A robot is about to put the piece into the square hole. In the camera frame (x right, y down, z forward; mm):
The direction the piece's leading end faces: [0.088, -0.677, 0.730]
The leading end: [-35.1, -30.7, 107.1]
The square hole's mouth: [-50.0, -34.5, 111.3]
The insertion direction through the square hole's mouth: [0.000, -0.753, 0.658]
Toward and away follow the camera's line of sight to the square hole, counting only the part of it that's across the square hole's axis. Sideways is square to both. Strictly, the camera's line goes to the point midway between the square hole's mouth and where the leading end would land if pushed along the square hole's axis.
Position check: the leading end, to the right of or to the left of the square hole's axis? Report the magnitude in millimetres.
Right, 12 mm

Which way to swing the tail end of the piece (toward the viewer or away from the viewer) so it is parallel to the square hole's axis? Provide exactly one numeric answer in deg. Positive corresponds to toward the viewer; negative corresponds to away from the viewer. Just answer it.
-2

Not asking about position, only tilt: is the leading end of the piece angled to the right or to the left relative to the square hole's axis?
Right

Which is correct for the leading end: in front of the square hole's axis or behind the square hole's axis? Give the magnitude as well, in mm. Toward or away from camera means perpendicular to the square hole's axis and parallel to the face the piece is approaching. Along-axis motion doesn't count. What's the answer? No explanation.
In front, 9 mm
